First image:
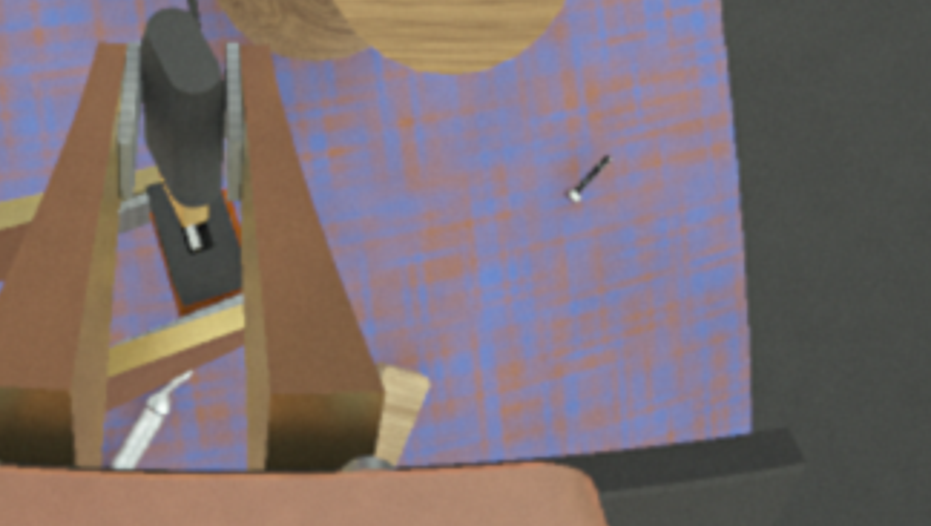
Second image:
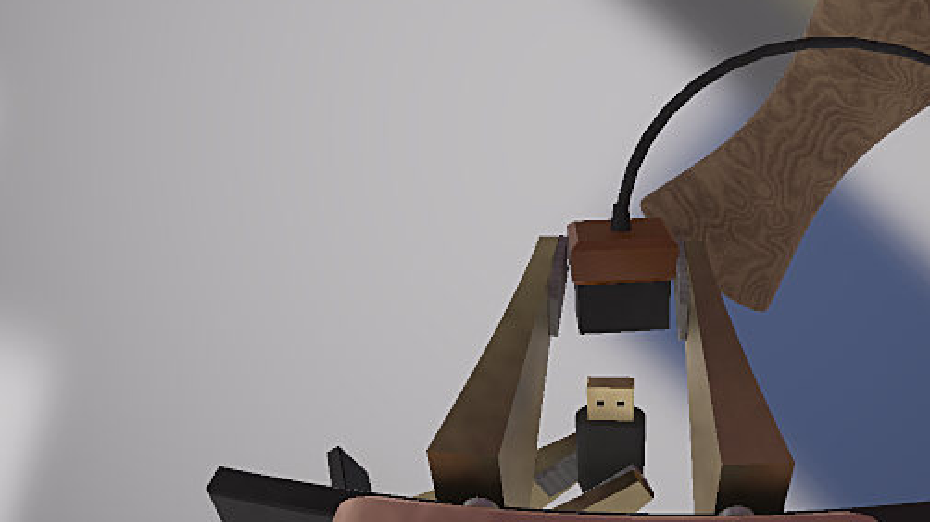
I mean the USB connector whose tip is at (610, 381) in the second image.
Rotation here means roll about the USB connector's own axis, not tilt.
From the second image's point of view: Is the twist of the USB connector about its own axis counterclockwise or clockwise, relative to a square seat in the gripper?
Clockwise

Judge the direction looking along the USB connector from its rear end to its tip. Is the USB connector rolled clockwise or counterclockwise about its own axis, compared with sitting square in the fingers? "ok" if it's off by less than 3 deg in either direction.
Counterclockwise

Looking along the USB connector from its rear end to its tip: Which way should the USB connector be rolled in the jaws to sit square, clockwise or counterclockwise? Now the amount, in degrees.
24 deg clockwise

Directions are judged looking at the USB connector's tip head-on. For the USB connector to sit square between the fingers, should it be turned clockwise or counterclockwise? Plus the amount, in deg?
24 deg counterclockwise
